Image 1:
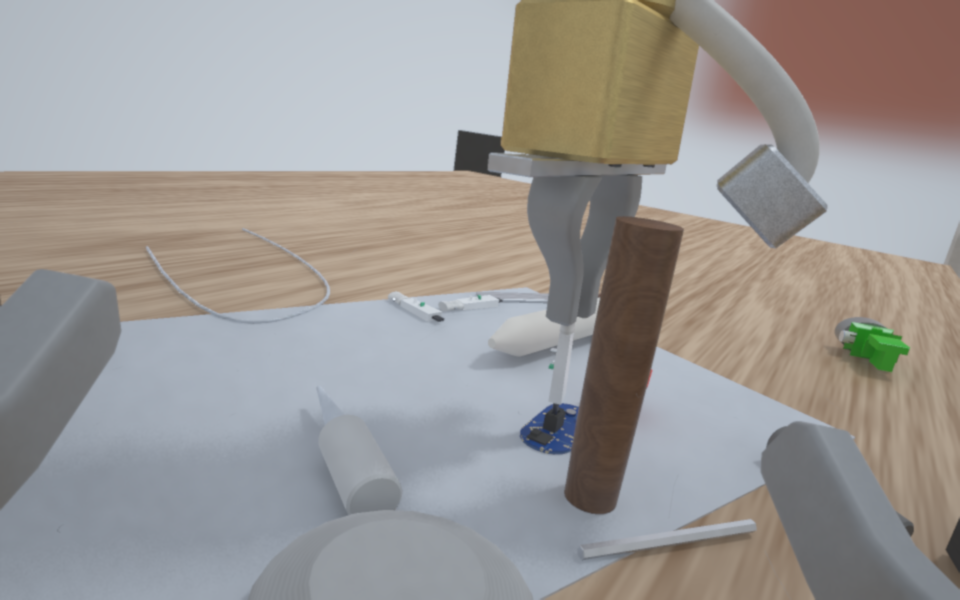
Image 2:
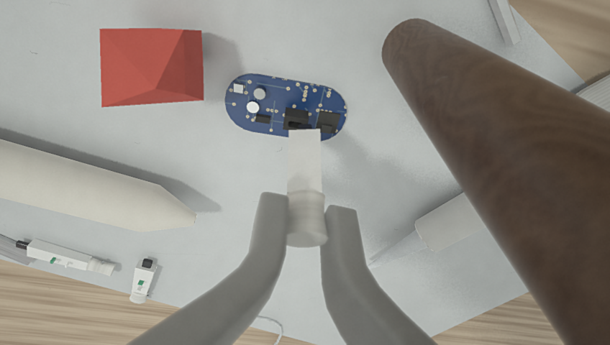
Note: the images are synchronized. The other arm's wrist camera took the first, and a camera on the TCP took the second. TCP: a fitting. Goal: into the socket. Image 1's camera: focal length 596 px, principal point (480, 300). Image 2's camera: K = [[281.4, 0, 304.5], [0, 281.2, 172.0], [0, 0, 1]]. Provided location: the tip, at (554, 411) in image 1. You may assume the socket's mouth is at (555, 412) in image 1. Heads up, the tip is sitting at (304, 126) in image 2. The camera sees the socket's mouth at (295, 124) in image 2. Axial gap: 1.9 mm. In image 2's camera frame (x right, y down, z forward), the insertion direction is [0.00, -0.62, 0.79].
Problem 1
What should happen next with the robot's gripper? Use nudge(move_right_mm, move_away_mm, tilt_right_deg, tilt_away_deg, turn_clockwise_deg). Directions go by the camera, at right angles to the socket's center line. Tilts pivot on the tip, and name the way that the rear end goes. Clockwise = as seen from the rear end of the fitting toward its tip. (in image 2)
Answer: nudge(-3.8, 0.4, 0, -2, 13)
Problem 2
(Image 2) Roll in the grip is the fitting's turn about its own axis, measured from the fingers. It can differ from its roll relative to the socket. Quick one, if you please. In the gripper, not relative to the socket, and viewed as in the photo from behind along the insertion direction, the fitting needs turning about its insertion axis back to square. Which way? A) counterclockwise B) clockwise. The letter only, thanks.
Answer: B
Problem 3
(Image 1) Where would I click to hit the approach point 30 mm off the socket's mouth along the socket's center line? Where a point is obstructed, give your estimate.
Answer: (566, 353)
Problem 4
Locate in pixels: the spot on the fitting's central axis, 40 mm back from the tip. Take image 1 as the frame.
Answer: (566, 331)
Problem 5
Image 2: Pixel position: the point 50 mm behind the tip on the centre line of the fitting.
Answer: (304, 223)
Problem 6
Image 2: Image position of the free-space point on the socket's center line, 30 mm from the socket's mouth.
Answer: (292, 169)
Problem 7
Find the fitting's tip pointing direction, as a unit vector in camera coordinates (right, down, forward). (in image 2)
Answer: [0.00, -0.64, 0.77]
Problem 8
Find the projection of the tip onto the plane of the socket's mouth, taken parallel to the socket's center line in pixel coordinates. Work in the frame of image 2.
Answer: (304, 124)
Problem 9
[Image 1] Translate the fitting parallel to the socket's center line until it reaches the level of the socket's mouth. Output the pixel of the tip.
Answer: (554, 415)
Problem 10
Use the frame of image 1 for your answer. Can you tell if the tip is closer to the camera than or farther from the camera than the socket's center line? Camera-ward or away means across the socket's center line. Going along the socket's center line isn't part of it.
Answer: Closer
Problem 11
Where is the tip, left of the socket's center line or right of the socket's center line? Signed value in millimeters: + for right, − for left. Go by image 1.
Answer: -0.3
